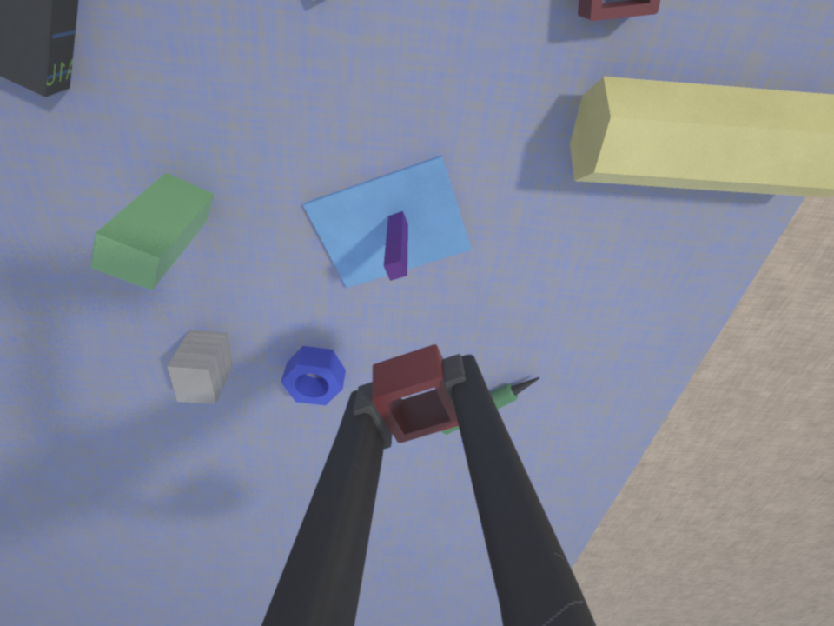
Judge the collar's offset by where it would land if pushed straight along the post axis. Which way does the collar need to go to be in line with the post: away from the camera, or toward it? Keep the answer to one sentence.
It needs to go toward the camera.
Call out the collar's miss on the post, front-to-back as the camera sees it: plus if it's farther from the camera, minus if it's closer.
+18 mm
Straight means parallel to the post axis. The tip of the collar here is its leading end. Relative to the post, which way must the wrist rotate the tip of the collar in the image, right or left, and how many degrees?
Right, 4 degrees
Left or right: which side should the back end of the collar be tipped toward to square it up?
Left
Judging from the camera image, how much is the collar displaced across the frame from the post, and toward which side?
9 mm toward the right
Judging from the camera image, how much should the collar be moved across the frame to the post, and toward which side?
9 mm toward the left
